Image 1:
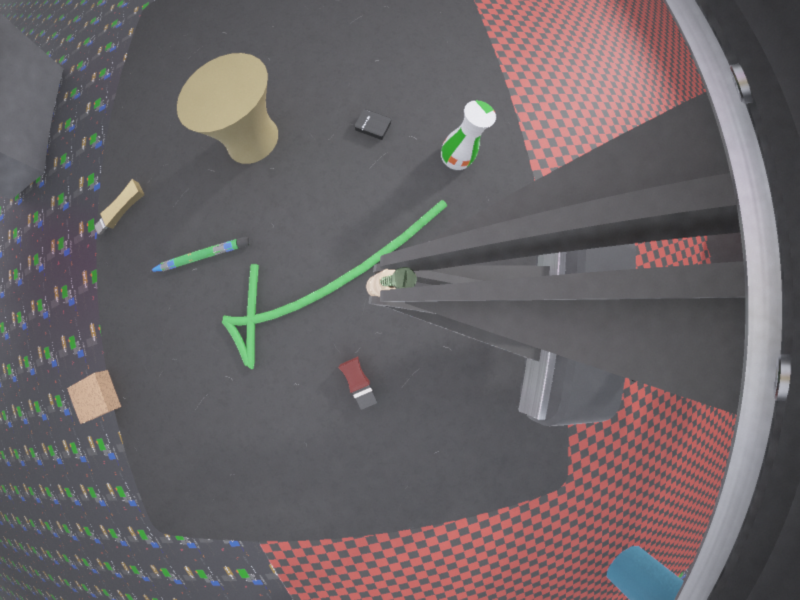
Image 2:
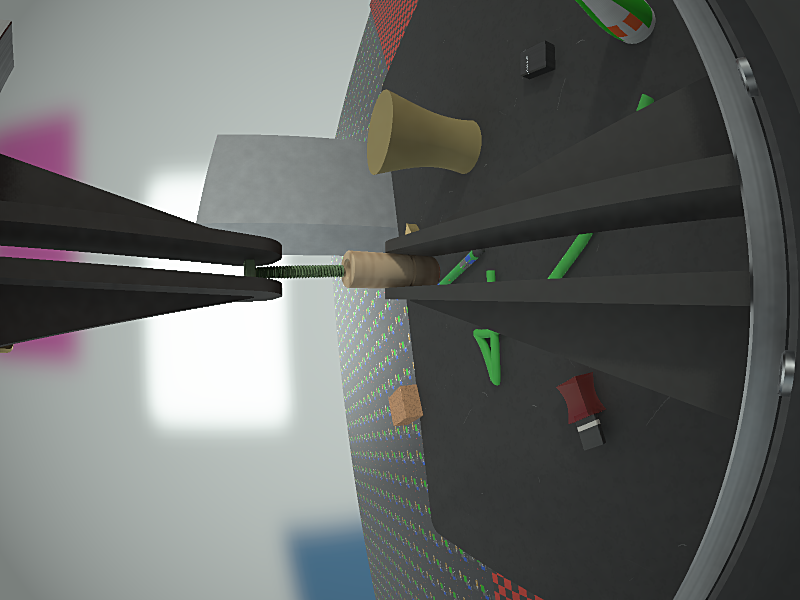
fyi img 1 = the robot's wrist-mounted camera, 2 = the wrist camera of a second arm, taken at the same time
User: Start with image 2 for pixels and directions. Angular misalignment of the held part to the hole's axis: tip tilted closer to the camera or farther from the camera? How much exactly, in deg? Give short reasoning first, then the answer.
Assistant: If it were straight, the held part would be seen about 70° from end-on
It's seen about 69° from end-on
Its back end leans 70 - 69 = 1° closer to the camera, so its tip points farther from the camera
Answer: Farther, 1°

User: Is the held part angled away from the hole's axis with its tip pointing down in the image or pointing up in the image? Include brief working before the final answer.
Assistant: Tip at [342, 270]
20 mm back along its center line: [278, 272]
If it were straight, that would be at [278, 269]
The difference has a component of 3.2 px down in the image
At about 3.47 px/mm, that's 3.2 / 3.47 = 0.9 mm
Its back end leans asin(0.9 / 20) = 3° that way, so its tip points up in the image
Answer: Up

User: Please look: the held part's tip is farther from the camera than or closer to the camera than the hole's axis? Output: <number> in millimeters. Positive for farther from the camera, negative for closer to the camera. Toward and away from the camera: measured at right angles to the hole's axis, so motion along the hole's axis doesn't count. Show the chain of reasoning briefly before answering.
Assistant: Image 2: tip at [342, 270], hole at [346, 269]
Image 1: tip at [384, 281], hole at [392, 282]
Let g be the gap along the axis, d the offset away from image 2's camera, and s the offset downward in image 2
s ≈ 0.6 mm
In image 2 it looks 1.3 mm out along the axis: 0.94 g + 0.35 d = 1.3
In image 1 it looks -2.8 mm out along the axis: 0.24 g - 0.82 d - 0.51 s = -2.8
Solving: g = 0.2 mm, d = 3.1 mm
Answer: +3.1
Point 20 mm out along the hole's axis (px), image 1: [405, 277]
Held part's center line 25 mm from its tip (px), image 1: [401, 279]
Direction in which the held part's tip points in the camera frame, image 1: [-0.26, -0.03, 0.97]
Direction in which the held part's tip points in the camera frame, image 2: [0.86, -0.05, 0.50]
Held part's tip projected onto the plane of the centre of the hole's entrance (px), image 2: [343, 271]
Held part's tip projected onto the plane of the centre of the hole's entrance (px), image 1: [384, 281]
